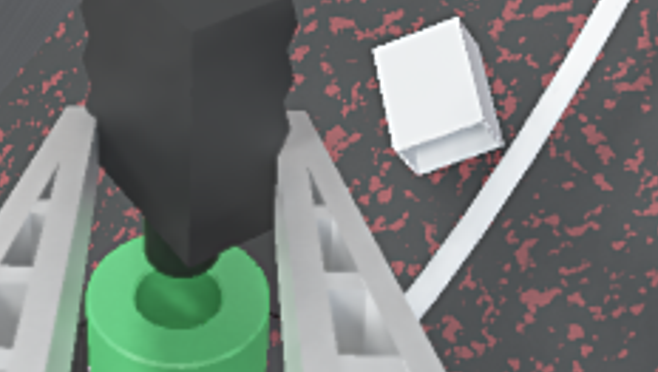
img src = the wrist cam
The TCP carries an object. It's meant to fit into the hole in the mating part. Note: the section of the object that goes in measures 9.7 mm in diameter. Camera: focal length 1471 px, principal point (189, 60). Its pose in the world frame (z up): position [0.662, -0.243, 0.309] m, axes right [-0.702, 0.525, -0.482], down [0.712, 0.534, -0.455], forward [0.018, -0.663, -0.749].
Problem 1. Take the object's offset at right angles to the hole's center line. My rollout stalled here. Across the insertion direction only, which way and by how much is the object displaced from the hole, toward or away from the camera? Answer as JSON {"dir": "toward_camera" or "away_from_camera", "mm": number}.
{"dir": "away_from_camera", "mm": 1.4}
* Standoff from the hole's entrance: 6.3 mm
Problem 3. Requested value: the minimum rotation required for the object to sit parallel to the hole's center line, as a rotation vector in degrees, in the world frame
[0, 0, 0]
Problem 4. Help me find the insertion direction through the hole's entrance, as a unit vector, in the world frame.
[0.58, 0.00, -0.82]
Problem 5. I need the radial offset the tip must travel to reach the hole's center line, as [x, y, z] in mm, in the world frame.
[0.9, 1.0, 0.6]
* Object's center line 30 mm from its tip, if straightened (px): (183, 65)
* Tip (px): (182, 251)
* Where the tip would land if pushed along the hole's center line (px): (181, 285)
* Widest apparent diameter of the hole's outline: 87 px
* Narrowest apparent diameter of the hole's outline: 64 px
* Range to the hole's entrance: 19.0 cm
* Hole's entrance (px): (178, 294)
